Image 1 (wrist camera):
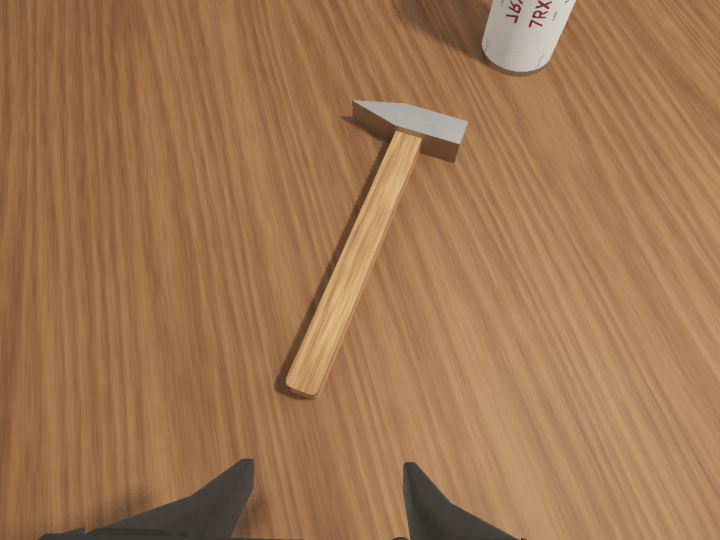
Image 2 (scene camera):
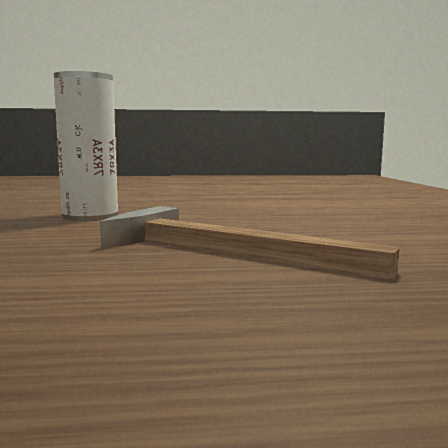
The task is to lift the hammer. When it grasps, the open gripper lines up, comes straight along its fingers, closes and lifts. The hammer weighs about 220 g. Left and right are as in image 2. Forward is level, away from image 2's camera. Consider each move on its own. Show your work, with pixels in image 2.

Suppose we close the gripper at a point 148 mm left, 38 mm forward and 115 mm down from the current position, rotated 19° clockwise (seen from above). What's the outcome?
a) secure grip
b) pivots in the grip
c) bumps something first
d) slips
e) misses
Open fingertips: (200, 270) and (233, 255)
Their height above the table: -7 mm
Way in: a finger hits the table at (244, 246).
Answer: c

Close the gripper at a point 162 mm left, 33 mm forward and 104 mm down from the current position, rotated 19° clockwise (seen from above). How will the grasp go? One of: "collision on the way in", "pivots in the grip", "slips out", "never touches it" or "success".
Open fingertips: (177, 256) and (214, 242)
Their height above the table: 4 mm
Way in: a finger hits the hammer at (227, 228).
Answer: collision on the way in
